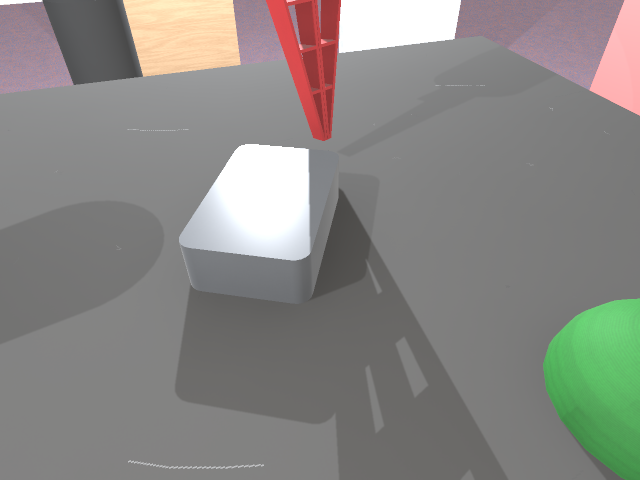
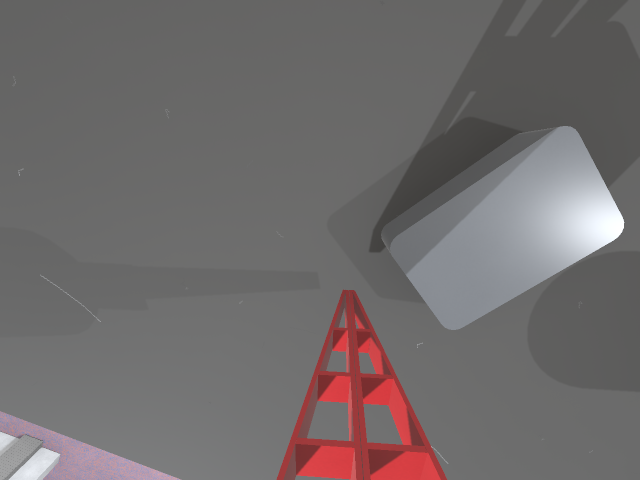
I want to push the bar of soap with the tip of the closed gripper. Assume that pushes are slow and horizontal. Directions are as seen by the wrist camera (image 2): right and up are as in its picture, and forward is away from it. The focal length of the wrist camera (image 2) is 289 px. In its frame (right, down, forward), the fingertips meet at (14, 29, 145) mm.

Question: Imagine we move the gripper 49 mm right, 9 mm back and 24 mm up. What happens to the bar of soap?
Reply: It slides along with almost no turn.

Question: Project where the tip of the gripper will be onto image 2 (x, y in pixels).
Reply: (453, 250)

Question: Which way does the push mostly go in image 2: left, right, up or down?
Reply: right

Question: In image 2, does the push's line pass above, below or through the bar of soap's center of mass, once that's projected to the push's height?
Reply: Through it

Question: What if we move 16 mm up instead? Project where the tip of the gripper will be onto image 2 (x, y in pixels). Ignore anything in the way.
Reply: (348, 266)

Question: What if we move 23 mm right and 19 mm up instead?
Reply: (393, 259)
